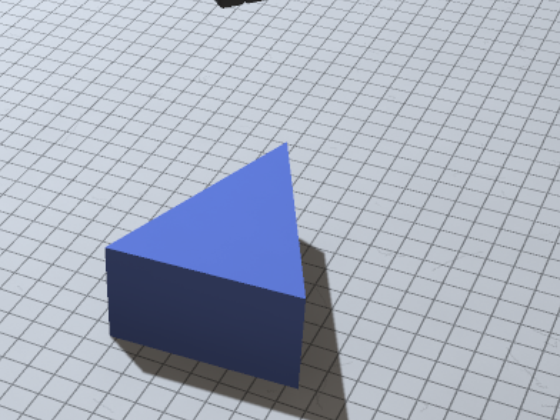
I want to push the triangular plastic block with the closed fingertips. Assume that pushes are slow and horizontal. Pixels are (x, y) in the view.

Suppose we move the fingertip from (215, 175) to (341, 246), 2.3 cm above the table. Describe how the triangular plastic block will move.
It slides, and turns clockwise by about 50° (seen from above).
